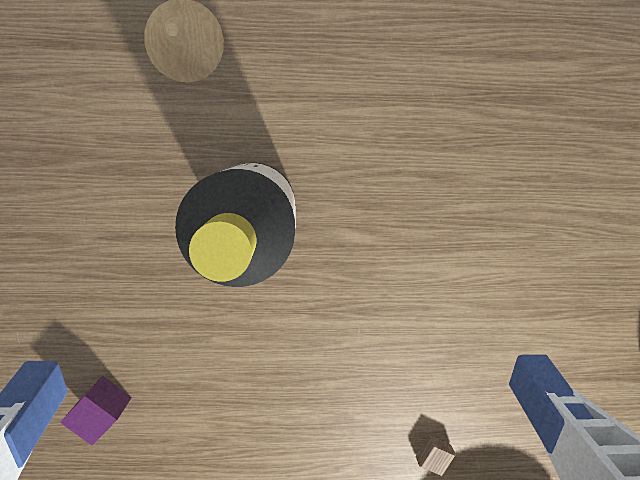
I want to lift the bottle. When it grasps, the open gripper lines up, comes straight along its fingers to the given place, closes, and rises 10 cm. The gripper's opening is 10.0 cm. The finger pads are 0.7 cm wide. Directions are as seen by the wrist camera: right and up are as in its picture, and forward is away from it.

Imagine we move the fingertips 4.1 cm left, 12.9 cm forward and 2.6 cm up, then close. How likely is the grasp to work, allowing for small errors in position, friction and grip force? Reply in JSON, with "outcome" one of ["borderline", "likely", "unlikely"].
{"outcome": "likely"}

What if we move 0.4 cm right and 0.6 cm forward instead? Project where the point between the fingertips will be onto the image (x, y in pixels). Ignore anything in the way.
(313, 365)

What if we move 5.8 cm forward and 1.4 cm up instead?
(304, 284)

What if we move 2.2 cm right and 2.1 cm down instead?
(393, 467)

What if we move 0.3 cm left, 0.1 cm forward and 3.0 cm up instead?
(283, 237)

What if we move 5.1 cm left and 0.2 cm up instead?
(65, 362)
